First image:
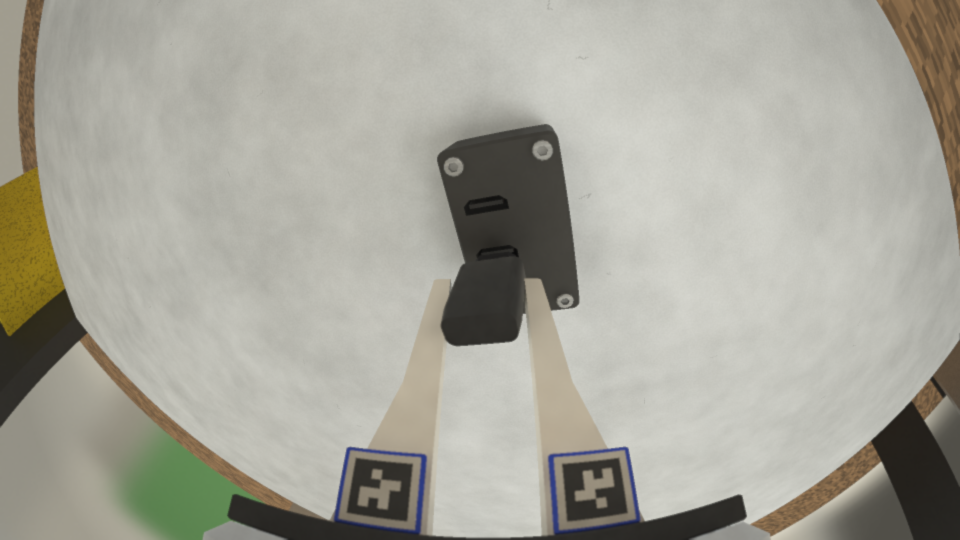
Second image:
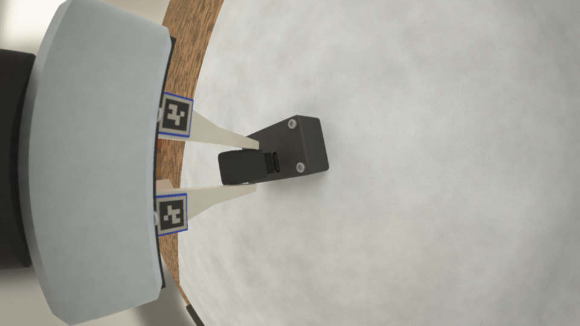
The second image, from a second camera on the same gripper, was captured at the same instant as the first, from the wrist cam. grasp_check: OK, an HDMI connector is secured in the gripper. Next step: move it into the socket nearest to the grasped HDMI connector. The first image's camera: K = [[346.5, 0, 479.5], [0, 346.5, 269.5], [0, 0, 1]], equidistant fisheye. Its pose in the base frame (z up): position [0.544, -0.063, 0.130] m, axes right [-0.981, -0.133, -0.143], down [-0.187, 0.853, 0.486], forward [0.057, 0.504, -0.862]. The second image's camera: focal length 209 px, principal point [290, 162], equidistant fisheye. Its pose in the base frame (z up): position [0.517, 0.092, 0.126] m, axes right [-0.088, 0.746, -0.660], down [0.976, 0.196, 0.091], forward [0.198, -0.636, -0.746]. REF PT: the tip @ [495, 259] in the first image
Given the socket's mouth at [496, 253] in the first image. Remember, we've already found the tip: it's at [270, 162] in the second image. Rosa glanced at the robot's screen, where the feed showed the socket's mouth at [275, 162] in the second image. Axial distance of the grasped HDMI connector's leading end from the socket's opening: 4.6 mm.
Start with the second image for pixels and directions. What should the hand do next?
It's lined up and straight, so guide it straight in.
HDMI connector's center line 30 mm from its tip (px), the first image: [483, 312]
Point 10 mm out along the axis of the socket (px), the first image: [493, 267]
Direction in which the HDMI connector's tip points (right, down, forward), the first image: [0.14, -0.49, 0.86]
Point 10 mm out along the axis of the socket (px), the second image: [265, 163]
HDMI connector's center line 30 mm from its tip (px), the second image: [234, 167]
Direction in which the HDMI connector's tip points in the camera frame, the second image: [0.66, -0.09, 0.75]
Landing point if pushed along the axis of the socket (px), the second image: [275, 162]
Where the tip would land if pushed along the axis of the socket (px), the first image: [496, 253]
